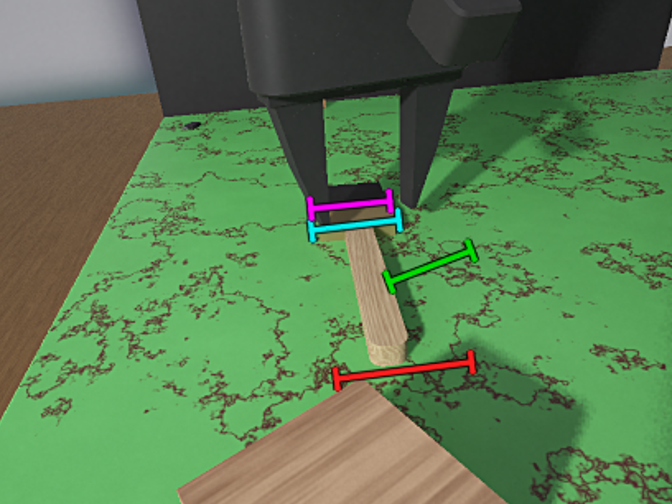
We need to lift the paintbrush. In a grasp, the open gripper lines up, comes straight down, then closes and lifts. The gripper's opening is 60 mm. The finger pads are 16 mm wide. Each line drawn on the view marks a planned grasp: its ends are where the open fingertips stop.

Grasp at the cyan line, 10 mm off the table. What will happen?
It's held firmly, and lifts cleanly.
